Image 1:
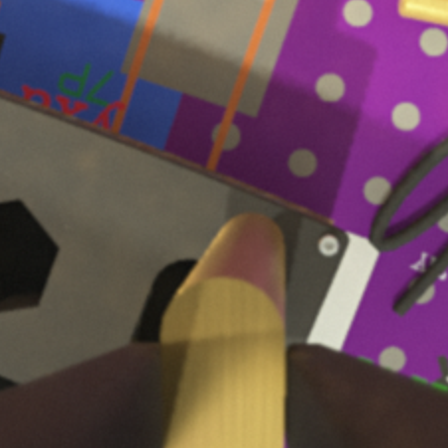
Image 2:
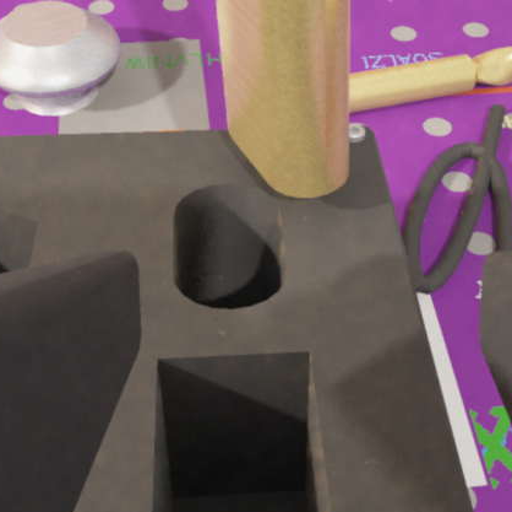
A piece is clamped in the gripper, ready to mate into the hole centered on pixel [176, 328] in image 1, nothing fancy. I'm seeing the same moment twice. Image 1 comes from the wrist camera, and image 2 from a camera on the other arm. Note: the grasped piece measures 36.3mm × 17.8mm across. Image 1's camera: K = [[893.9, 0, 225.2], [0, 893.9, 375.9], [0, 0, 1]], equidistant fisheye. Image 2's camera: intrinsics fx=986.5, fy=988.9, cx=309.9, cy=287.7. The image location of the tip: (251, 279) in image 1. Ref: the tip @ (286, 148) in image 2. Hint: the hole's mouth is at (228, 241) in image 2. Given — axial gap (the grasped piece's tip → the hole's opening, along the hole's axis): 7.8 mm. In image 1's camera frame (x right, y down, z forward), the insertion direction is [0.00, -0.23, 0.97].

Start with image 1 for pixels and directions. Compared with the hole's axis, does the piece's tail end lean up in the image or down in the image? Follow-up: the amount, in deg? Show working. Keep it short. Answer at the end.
Tip at (251, 279)
50 mm back along its center line: (242, 313)
If it were straight, that would be at (257, 308)
The difference has a component of 5.6 px down in the image
At about 4.54 px/mm, that's 5.6 / 4.54 = 1.2 mm
Its tail end leans asin(1.2 / 50) = 1° that way, so its tip points up in the image
Answer: down, 1°

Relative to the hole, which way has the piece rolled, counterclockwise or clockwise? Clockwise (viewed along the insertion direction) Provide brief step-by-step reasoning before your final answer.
Across its tip, its midline runs from (218, 278) to (283, 279)
Matched to the hole, that would run from (220, 266) to (281, 291)
So it's rolled about 22° counterclockwise
Answer: counterclockwise

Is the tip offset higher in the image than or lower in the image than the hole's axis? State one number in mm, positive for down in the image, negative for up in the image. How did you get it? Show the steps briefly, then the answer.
Tip at (251, 279), hole at (176, 328)
Gap along the axis ≈ 7.8 mm
Pushed straight in, it lands at (250, 275)
Its miss has a component of 52.8 px up in the image
Scale that way ≈ 3.5 px/mm
Offset = 52.8 / 3.5 = 15.1 mm
Answer: -15.1

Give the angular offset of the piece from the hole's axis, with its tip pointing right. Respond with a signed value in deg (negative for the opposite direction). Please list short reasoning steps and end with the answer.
Tip at (251, 279)
50 mm back along its center line: (242, 313)
If it were straight, that would be at (257, 308)
The difference has a component of 14.5 px left
At about 4.6 px/mm, that's 14.5 / 4.6 = 3.2 mm
Its tail end leans asin(3.2 / 50) = 4° that way, so its tip points right
Answer: 4
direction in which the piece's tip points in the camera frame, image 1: [0.06, -0.26, 0.96]
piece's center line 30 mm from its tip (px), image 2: (281, 22)
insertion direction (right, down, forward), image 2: [-0.02, 0.75, 0.66]
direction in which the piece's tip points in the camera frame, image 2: [0.02, 0.72, 0.69]
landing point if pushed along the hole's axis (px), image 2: (286, 178)

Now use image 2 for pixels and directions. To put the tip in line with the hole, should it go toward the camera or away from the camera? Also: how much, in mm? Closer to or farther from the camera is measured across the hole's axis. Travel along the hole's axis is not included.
toward, 22.4 mm
